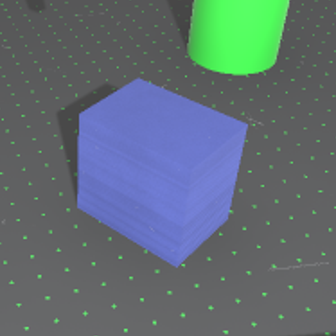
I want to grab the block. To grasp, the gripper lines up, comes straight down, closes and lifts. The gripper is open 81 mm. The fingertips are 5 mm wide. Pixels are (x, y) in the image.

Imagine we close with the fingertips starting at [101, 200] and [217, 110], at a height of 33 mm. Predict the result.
It's held firmly, and lifts cleanly.
